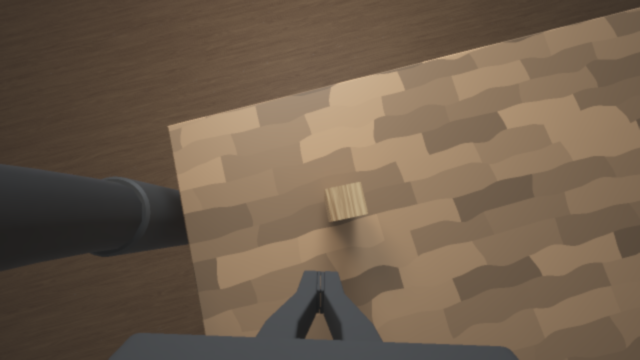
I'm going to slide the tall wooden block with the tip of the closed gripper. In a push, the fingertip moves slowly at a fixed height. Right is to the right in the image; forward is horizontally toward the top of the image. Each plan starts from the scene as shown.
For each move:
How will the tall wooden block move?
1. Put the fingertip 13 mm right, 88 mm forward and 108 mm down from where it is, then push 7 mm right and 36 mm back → It starts to tip over.
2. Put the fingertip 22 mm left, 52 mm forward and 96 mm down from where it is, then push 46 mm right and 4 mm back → It starts to tip over.
